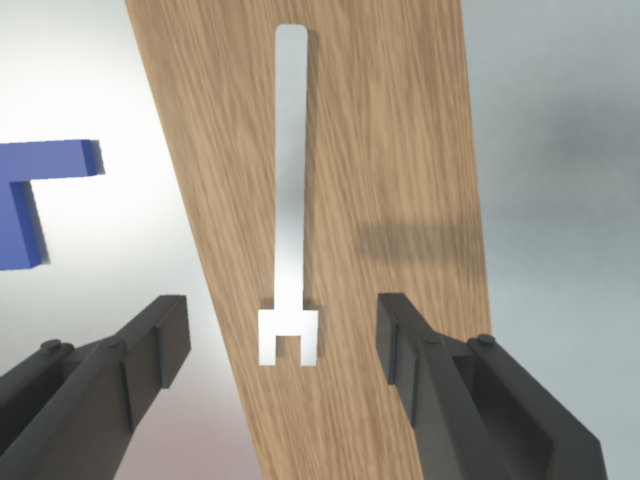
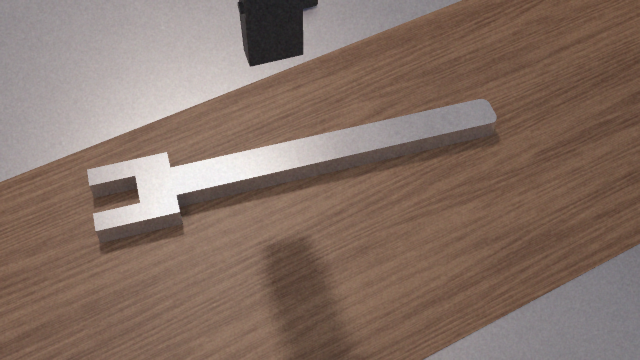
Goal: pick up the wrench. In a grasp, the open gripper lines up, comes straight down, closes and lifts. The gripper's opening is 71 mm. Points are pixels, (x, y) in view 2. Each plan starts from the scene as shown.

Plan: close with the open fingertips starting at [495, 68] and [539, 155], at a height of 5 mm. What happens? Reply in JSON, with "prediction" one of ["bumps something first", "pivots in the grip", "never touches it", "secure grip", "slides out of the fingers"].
{"prediction": "never touches it"}

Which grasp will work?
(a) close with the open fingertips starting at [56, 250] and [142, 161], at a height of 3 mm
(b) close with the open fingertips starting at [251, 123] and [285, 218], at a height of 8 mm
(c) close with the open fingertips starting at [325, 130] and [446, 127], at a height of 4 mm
(b)
